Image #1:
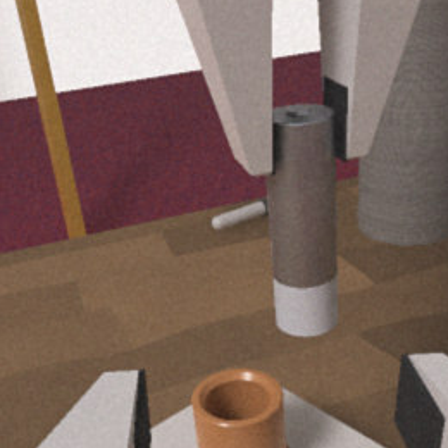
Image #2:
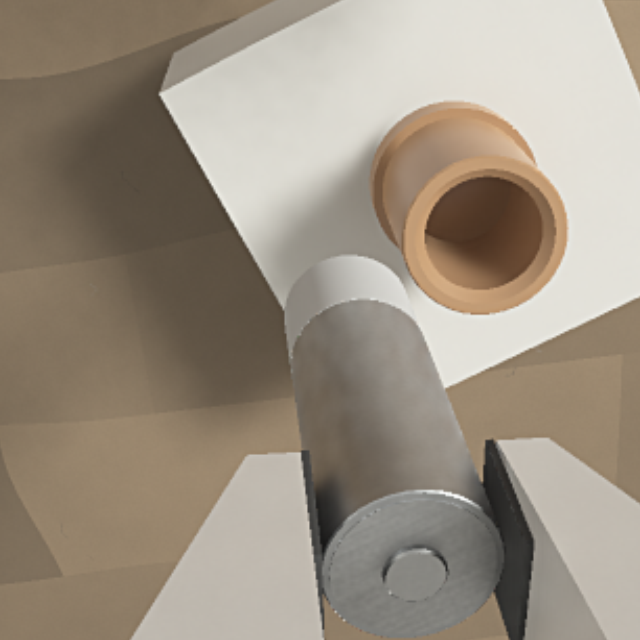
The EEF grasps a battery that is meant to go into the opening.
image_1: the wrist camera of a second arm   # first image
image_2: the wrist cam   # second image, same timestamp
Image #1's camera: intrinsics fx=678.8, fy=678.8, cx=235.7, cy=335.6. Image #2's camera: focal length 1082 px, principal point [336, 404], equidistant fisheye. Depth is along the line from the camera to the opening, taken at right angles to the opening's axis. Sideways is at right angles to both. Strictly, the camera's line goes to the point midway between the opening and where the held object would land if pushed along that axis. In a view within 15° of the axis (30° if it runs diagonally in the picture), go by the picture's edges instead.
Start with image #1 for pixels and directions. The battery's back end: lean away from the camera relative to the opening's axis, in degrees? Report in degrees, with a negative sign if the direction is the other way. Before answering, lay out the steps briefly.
Leading end at [307, 320]
50 mm back along its center line: [301, 180]
If it were straight, that would be at [304, 180]
The difference has a component of 0.0 px farther from the camera
At about 1.2 px/mm, that's 0.0 / 1.2 = 0.0 mm
Its back end leans asin(0.0 / 50) = 0° that way
=> 0
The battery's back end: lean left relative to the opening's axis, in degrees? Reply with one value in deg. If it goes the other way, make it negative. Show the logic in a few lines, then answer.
Leading end at [307, 320]
50 mm back along its center line: [301, 180]
If it were straight, that would be at [304, 180]
The difference has a component of 3.1 px left
At about 3.33 px/mm, that's 3.1 / 3.33 = 0.9 mm
Its back end leans asin(0.9 / 50) = 1° that way, so its leading end points right
=> +1
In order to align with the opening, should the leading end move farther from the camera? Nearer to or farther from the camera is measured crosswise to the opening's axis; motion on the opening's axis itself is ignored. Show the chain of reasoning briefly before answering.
Image #1: leading end at [307, 320], opening at [237, 395]
Image #2: leading end at [346, 312], opening at [486, 237]
Let g be the gap along the axis, d the offset away from image #1's camera, and s the offset to the right in image #1
s ≈ 25.3 mm
In image #1 it looks 23.1 mm out along the axis: 0.79 g + 0.62 d - 0.04 s = 23.1
In image #2 it looks -26.4 mm across the axis (right is positive): -0.75 d - 0.66 s = -26.4
Solving: g = 20.4 mm, d = 12.9 mm
=> no
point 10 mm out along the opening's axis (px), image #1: [235, 371]
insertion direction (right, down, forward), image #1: [0.07, 0.83, 0.55]
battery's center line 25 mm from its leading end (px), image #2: [365, 382]
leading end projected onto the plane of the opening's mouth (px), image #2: [336, 267]
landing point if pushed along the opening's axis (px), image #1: [308, 369]
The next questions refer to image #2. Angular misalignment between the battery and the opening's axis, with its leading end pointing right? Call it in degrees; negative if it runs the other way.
-1
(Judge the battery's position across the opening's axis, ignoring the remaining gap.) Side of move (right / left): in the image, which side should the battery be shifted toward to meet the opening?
Right
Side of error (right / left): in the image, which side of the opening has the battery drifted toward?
Left
